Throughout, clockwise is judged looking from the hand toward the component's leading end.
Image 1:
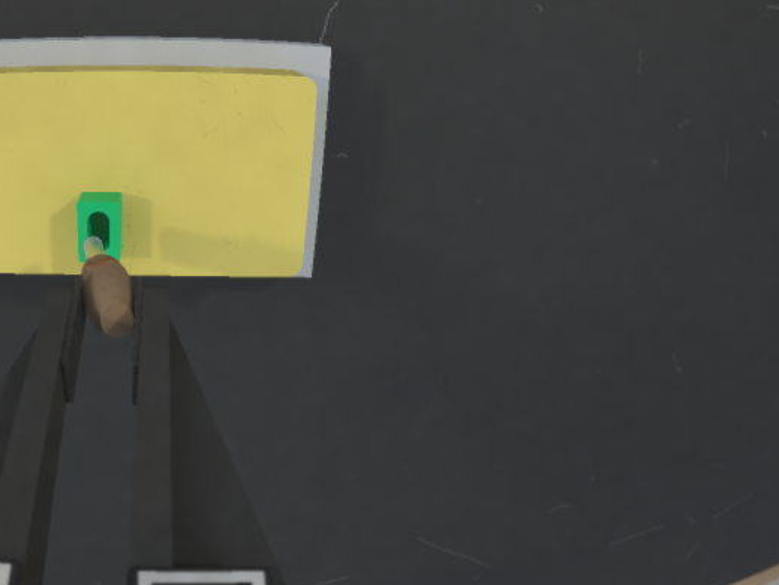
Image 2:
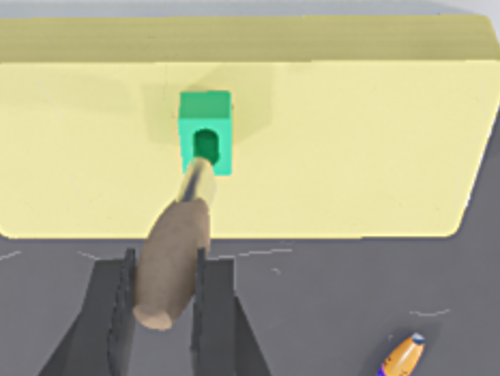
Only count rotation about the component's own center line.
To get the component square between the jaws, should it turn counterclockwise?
no
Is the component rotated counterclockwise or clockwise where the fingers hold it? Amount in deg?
counterclockwise, 11 degrees
